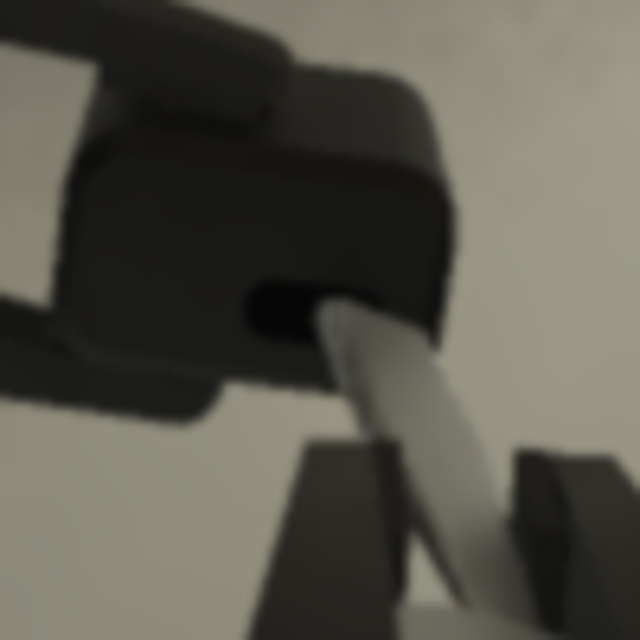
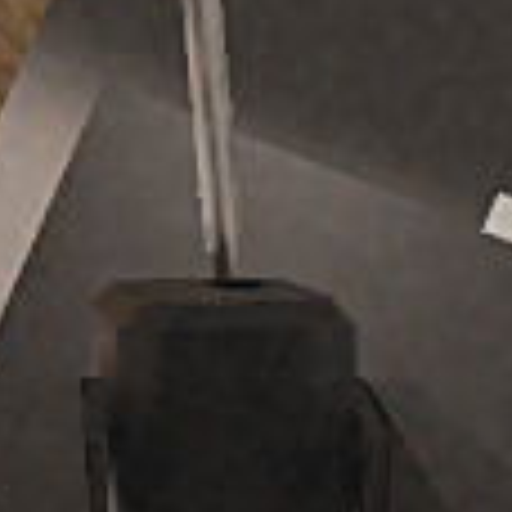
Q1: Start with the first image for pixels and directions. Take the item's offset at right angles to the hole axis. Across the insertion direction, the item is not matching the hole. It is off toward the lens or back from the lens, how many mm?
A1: Back from the lens, 0.9 mm.
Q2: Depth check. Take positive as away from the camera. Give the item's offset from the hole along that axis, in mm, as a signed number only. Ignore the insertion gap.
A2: +0.9
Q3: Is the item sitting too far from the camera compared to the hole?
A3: Yes
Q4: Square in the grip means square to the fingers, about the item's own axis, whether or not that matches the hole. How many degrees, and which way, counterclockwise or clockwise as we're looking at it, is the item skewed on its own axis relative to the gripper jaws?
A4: 19 degrees clockwise
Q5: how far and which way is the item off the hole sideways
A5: 4.8 mm right
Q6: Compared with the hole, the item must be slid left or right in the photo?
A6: Left
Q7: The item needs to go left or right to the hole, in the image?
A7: Left
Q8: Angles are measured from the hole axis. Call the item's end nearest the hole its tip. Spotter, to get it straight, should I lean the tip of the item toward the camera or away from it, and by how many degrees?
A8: Toward the camera, 4°
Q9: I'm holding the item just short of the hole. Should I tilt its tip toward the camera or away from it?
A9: Toward the camera.
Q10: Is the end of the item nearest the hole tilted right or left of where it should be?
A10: left
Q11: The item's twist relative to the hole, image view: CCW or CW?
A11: CW
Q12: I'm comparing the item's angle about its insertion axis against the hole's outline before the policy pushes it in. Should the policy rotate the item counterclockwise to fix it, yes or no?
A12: Yes.
